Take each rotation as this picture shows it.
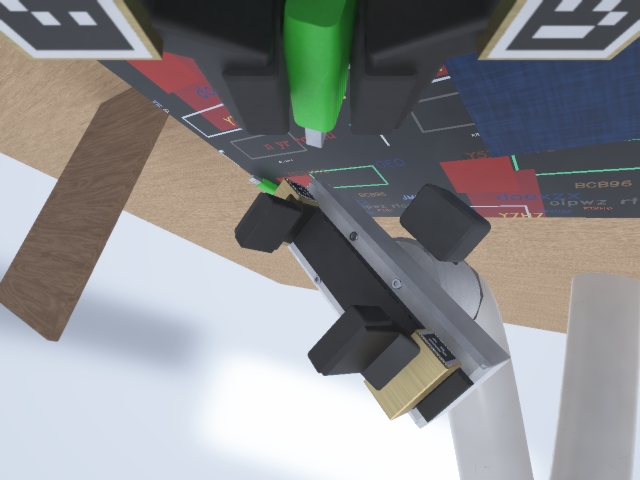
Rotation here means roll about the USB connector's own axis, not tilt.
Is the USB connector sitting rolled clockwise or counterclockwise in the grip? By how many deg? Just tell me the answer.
Clockwise, 17°
